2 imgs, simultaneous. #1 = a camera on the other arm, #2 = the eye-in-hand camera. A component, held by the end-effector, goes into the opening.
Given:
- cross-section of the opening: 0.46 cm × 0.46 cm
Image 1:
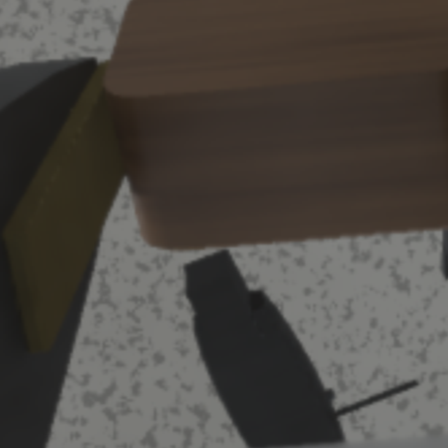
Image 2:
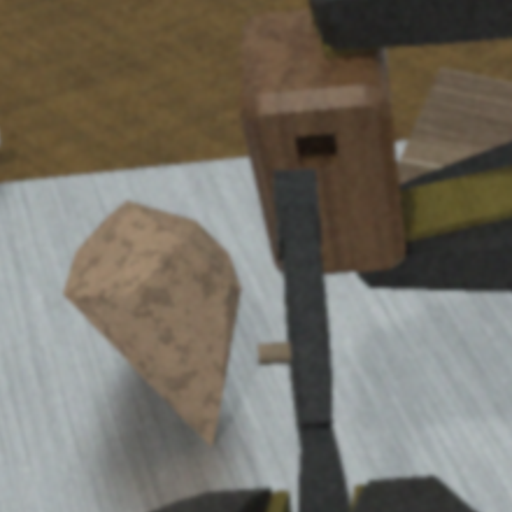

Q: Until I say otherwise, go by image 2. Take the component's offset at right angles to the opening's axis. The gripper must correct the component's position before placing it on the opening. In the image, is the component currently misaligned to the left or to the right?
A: To the left

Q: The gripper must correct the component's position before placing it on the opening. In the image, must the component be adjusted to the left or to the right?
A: To the right

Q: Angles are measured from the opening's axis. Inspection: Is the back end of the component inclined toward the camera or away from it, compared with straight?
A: The back end is inclined 14° away from the camera.

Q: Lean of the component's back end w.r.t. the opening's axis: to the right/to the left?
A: right

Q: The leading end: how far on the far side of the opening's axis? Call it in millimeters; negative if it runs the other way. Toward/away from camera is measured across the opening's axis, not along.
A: -4.2

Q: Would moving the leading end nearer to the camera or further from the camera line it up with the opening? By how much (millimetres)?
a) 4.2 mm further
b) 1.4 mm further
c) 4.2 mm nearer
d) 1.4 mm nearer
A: a

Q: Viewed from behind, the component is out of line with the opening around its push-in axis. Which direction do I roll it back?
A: Counterclockwise
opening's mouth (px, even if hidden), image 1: (236, 191)
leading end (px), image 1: (205, 269)
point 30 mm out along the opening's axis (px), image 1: (283, 437)
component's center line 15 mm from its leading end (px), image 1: (268, 384)
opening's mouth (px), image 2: (317, 151)
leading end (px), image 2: (294, 181)
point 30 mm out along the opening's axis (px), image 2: (323, 353)
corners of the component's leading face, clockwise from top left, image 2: (273, 168), (315, 168), (314, 193), (273, 194)
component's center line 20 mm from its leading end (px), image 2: (309, 352)
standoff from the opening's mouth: 9.9 mm
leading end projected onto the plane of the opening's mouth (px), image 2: (293, 119)
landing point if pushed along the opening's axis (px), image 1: (186, 181)
